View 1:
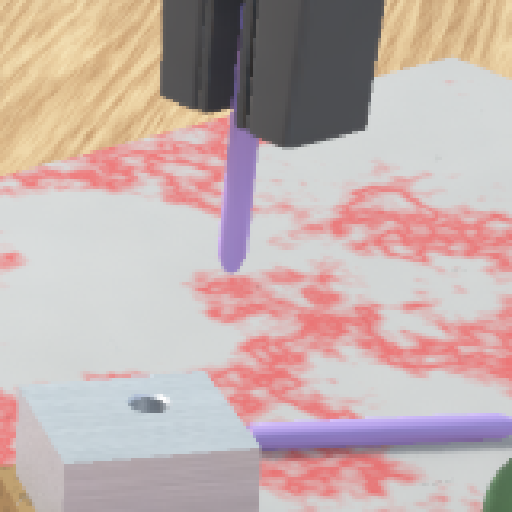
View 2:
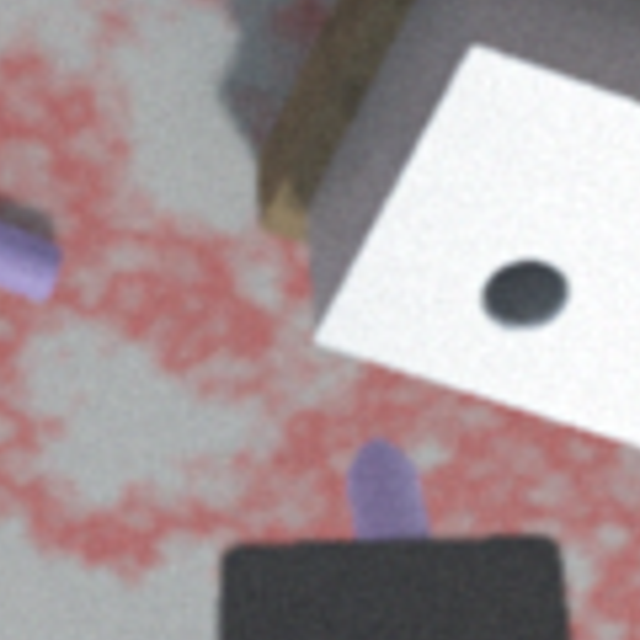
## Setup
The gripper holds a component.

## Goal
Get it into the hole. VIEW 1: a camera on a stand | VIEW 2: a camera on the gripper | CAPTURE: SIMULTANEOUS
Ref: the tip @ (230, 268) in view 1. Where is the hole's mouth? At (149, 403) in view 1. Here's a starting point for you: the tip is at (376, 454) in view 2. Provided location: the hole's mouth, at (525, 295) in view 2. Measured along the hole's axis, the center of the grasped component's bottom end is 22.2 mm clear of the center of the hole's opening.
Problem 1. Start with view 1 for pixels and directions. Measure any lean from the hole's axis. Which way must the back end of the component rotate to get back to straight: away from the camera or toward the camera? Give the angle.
Away from the camera, 7°
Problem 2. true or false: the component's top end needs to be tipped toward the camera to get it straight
false
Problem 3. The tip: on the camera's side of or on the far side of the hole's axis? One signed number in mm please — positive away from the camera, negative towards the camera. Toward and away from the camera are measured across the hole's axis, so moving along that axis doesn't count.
5.2
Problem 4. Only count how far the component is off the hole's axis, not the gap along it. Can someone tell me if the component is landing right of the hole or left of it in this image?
It's landing right of it.
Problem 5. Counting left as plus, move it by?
11.9 mm
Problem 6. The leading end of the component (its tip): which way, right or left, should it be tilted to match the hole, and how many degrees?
Right, 3°
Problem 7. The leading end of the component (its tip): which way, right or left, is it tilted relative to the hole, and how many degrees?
Left, 3°
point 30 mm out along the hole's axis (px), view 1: (155, 231)
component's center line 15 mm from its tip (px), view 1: (238, 187)
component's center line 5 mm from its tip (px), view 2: (385, 497)
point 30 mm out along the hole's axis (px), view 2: (572, 578)
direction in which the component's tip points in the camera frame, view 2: [-0.08, -0.62, 0.78]
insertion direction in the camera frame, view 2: [-0.04, -0.71, 0.70]
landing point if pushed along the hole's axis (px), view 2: (357, 251)
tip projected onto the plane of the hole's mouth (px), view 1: (224, 394)
